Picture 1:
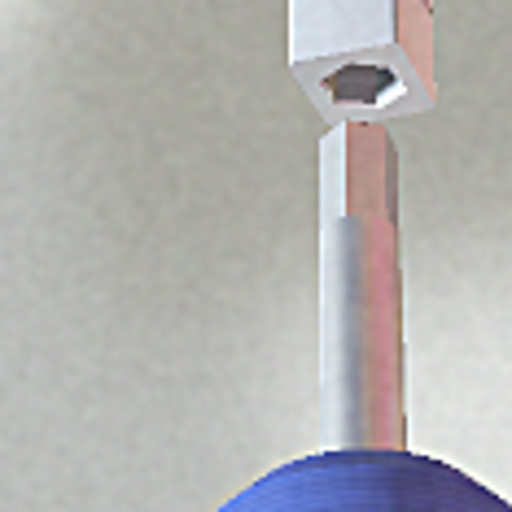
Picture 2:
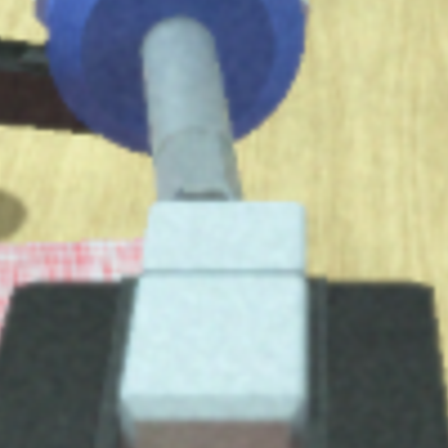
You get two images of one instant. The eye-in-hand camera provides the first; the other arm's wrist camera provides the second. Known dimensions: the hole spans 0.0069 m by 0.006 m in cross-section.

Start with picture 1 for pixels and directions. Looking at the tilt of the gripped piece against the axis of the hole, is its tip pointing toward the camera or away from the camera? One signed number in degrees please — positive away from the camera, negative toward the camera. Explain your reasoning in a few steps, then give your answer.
If it were straight, the gripped piece would be seen about 59° from end-on
It's seen about 51° from end-on
Its back end leans 59 - 51 = 8° toward the camera, so its tip points away from the camera
Answer: 8
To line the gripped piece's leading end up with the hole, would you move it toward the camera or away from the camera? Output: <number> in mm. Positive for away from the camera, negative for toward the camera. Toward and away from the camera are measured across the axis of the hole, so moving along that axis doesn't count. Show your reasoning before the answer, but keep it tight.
Picture 1: tip at (358, 140), hole at (363, 86)
Picture 2: tip at (203, 222), hole at (228, 265)
Let g be the gap along the axis, d the offset away from picture 1's camera, and s the offset to the right in picture 1
s ≈ -0.5 mm
In picture 1 it looks 4.4 mm out along the axis: 0.84 g + 0.54 d = 4.4
In picture 2 it looks -2.0 mm across the axis (right is positive): 0.92 d + 0.39 s = -2.0
Solving: g = 6.5 mm, d = -2.0 mm
Answer: 2.0
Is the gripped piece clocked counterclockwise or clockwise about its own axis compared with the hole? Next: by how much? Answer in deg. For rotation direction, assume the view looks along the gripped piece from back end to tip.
1° counterclockwise
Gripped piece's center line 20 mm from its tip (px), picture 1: (361, 343)
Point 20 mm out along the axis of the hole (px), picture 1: (364, 295)
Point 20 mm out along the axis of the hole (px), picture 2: (238, 136)
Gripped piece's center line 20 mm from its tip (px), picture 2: (187, 114)
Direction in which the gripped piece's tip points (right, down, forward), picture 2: [0.12, 0.28, -0.95]
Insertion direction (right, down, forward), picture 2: [0.00, 0.32, -0.95]
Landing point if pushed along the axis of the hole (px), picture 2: (199, 268)
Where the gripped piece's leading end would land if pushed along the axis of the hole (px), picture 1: (357, 73)
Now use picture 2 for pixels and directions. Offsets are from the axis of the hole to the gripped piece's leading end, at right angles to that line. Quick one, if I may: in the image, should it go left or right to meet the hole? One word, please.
right
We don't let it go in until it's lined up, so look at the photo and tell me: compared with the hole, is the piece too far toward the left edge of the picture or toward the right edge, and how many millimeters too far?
Toward the left edge, 2.0 mm
